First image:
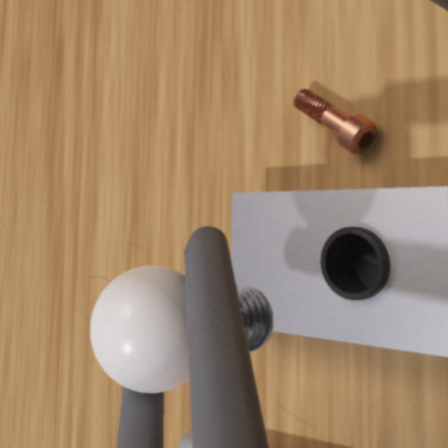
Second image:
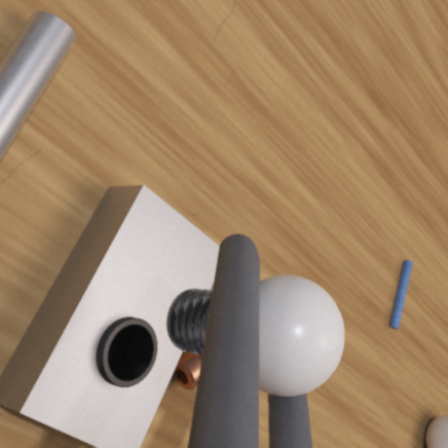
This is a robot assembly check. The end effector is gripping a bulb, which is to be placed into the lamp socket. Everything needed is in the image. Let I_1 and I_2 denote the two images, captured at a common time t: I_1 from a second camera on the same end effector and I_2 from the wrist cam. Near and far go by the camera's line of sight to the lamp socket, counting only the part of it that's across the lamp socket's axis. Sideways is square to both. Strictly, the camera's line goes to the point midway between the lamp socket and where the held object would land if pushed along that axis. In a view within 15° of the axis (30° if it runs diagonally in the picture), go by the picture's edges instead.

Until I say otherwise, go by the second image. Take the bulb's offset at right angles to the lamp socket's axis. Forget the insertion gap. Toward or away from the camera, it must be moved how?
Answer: Away from the camera
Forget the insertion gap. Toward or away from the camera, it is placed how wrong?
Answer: Too much toward the camera
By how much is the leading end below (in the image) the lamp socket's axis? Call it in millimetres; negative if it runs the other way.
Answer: -12.4
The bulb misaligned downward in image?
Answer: No
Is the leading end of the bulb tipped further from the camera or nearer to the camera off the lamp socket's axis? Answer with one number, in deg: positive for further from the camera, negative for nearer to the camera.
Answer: -0.6
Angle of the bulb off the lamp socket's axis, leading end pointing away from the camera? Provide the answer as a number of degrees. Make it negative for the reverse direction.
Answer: -0.6
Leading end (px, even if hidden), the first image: (249, 318)
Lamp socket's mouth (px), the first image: (350, 263)
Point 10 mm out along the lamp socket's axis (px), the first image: (332, 263)
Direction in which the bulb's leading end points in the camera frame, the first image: [0.70, 0.13, 0.70]
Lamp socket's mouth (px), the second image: (131, 352)
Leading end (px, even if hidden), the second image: (188, 319)
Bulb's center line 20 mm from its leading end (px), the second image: (241, 327)
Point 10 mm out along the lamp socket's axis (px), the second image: (150, 357)
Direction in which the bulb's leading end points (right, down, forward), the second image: [-0.74, 0.07, 0.67]
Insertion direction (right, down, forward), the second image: [-0.73, 0.07, 0.68]
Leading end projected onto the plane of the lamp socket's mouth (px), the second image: (113, 306)
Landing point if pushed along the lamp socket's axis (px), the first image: (324, 309)
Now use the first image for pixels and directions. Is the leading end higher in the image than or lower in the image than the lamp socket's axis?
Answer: Lower
